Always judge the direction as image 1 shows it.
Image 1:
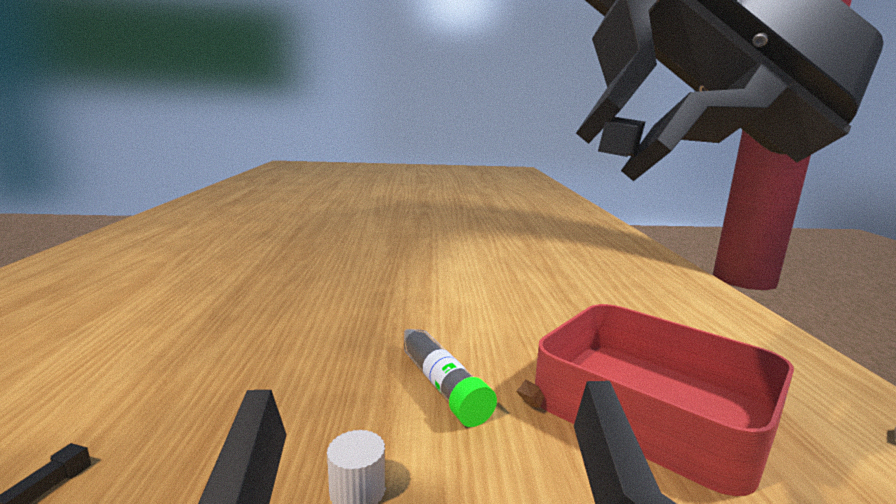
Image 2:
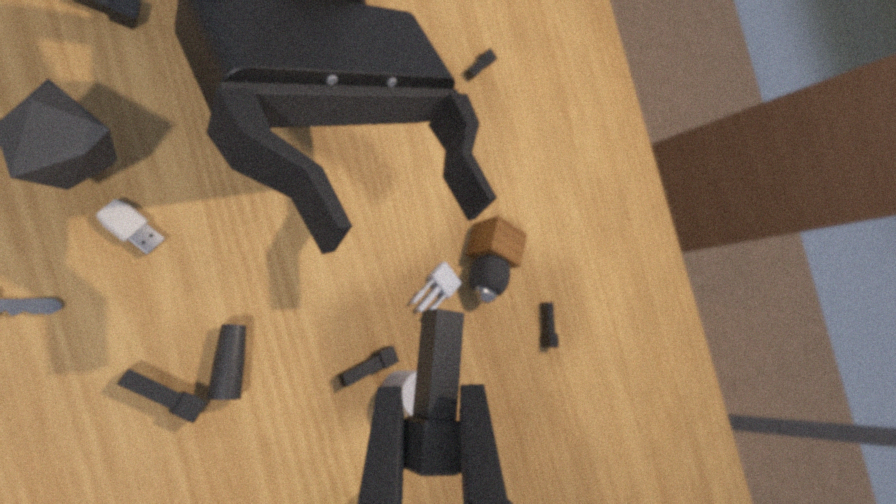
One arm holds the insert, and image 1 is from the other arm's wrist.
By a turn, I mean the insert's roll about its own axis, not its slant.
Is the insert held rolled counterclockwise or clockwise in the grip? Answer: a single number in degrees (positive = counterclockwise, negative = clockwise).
29
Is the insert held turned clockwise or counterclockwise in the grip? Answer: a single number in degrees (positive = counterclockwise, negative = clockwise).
29
